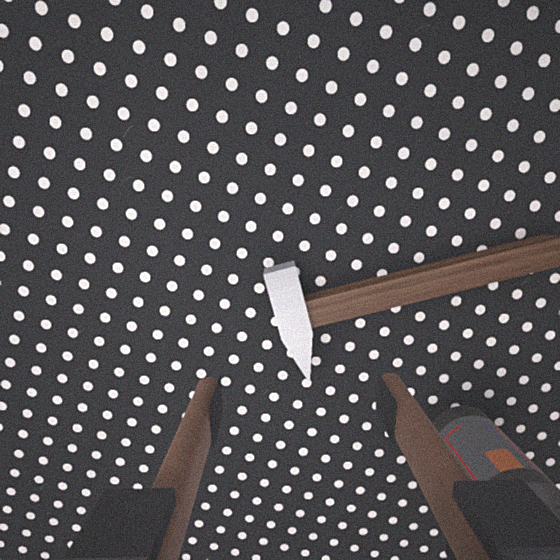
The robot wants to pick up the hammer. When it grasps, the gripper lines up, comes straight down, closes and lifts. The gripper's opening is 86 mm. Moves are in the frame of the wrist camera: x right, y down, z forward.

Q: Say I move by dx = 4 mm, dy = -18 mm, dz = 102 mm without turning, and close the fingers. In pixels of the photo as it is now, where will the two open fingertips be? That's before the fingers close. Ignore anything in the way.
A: (247, 332) and (345, 330)

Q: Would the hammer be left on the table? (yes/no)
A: no
